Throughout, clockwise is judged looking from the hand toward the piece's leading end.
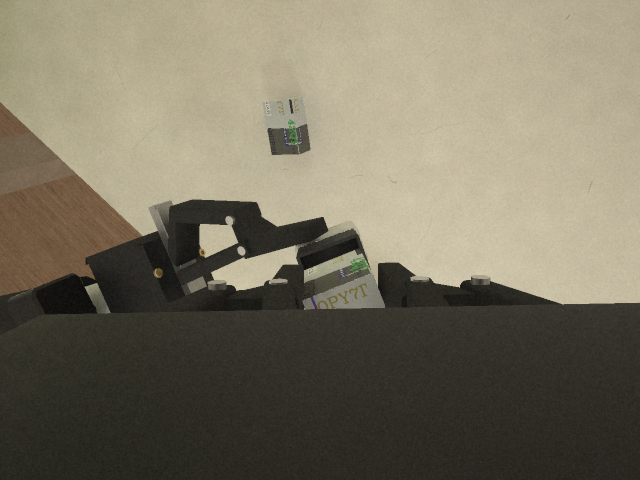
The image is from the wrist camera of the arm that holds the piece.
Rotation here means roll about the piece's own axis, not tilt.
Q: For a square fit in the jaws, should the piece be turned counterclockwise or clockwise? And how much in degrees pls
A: 21° clockwise
